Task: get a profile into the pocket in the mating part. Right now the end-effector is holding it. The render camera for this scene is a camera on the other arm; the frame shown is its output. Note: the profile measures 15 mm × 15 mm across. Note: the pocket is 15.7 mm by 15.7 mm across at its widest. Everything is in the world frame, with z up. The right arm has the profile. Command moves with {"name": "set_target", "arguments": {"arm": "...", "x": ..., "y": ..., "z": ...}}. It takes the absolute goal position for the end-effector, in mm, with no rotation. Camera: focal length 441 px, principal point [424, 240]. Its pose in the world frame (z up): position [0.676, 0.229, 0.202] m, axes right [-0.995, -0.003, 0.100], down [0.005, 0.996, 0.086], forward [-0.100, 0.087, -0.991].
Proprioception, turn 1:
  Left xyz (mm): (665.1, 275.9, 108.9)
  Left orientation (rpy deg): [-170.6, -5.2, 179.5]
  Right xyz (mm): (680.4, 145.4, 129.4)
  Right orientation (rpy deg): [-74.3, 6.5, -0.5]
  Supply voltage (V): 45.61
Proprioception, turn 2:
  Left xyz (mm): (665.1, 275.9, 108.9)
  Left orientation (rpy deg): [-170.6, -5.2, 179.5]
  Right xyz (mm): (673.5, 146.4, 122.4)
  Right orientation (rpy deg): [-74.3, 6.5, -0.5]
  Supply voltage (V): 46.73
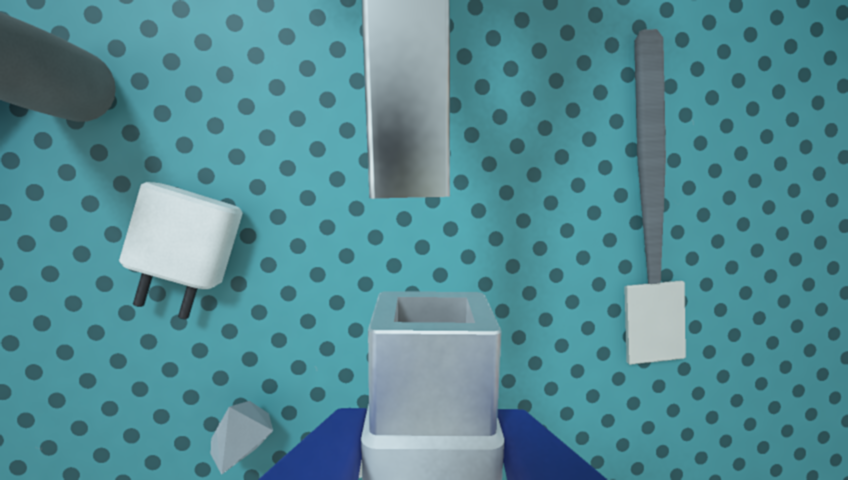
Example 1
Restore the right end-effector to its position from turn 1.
{"name": "set_target", "arguments": {"arm": "right", "x": 680.4, "y": 145.4, "z": 129.4}}

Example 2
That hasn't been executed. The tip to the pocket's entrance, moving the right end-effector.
{"name": "set_target", "arguments": {"arm": "right", "x": 668.0, "y": 170.4, "z": 120.2}}

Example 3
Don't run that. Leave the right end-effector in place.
{"name": "set_target", "arguments": {"arm": "right", "x": 673.5, "y": 146.4, "z": 122.4}}
